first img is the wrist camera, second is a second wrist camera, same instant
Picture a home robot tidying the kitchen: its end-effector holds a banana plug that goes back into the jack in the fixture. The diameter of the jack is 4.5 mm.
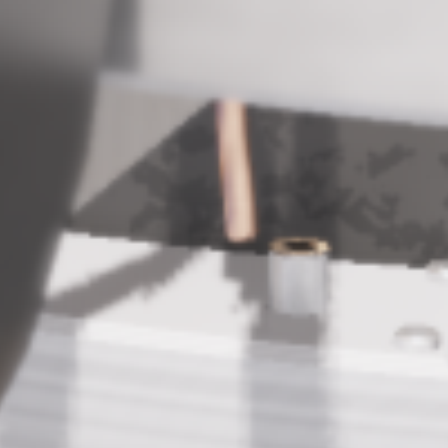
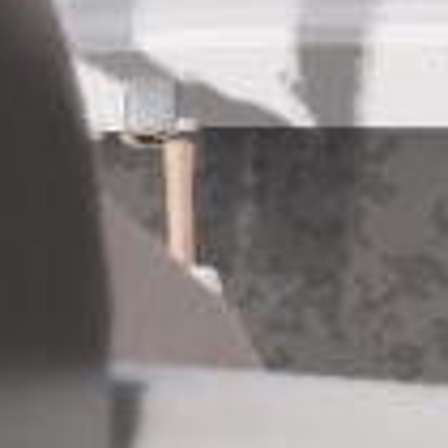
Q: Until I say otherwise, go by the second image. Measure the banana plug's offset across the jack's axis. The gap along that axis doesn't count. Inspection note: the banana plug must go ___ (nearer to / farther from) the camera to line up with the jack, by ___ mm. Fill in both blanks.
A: Farther from, 6.6 mm
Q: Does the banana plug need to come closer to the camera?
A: No.
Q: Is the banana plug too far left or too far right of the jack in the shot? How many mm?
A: Right, 4.0 mm
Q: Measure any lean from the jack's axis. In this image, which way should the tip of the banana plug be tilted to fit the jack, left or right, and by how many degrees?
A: Right, 7 degrees
